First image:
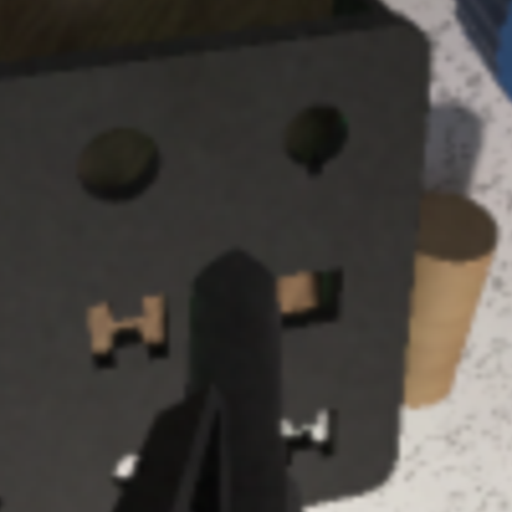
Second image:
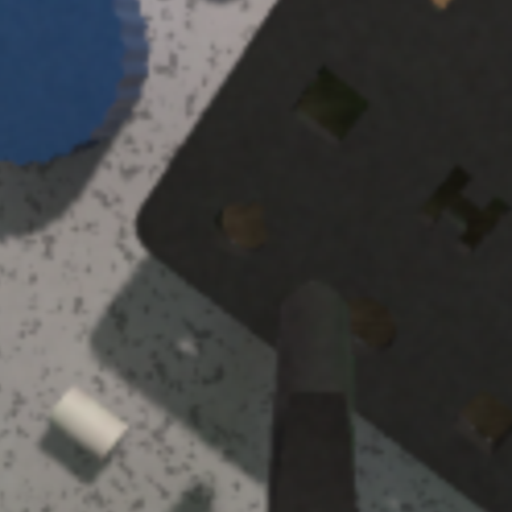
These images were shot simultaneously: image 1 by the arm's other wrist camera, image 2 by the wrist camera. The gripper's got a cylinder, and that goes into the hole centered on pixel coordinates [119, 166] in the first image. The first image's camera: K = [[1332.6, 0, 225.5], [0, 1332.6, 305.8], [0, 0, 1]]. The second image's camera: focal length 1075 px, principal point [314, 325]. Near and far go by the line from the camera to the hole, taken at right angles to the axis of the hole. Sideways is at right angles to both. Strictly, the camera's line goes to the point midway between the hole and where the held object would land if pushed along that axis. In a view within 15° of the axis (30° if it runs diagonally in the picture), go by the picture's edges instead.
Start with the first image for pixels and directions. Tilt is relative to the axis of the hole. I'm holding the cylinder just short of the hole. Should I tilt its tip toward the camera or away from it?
Toward the camera.
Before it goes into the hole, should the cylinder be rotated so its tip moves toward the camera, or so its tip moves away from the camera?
It should be rotated so its tip moves toward the camera.
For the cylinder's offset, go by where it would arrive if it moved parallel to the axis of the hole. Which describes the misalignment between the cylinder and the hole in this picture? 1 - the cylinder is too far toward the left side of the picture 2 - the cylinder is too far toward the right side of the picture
2
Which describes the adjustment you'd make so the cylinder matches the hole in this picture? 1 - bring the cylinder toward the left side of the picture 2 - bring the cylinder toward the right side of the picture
1
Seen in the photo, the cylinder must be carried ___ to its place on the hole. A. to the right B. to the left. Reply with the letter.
B
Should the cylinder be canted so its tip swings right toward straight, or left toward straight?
Left
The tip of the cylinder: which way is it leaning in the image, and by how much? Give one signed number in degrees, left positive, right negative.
-16°
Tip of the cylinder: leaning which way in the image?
Right
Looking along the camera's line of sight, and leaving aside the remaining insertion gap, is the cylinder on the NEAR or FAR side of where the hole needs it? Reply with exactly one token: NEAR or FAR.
FAR
